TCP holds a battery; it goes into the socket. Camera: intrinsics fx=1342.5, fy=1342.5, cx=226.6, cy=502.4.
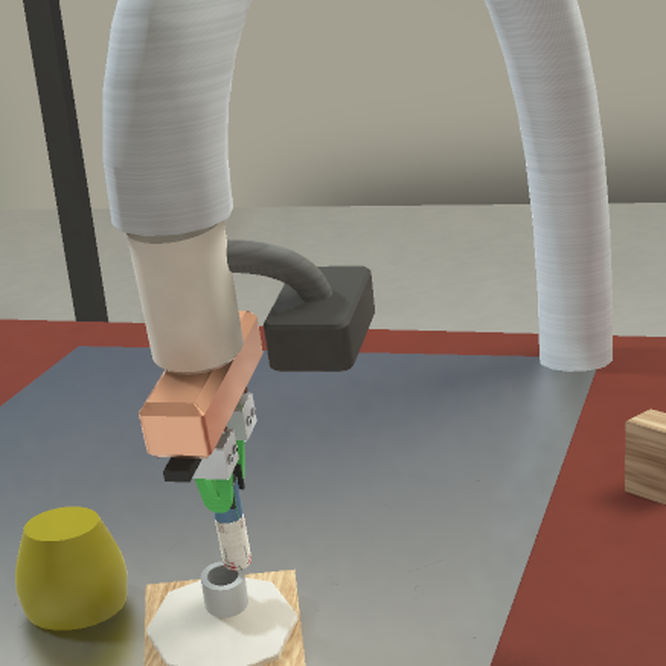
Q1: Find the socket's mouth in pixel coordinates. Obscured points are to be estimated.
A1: (222, 575)

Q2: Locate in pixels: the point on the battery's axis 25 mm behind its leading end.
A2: (230, 522)

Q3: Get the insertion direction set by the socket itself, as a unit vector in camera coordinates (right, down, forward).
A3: [0.11, 0.79, 0.60]

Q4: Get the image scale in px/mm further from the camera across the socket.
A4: 1.3

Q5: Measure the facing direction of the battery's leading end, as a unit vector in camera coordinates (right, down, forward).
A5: [0.15, 0.81, 0.57]

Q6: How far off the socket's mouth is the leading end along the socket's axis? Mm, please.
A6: 0.8 mm

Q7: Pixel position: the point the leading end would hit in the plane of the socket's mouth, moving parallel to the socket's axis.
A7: (237, 563)

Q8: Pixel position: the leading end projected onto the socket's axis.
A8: (222, 574)

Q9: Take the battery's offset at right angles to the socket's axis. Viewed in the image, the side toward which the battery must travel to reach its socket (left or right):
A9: Left

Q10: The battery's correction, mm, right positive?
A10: -8.3 mm

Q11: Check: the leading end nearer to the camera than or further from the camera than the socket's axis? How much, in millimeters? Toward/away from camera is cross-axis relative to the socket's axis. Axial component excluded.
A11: Further, 7.6 mm

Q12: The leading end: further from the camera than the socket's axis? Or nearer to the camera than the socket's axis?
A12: Further

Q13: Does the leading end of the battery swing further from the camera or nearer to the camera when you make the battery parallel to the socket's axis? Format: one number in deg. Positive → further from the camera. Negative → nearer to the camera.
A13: 3

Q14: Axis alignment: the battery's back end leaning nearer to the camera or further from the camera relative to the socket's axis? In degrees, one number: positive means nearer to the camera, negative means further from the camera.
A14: -3

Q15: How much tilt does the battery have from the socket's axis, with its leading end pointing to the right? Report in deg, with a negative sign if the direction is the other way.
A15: 3
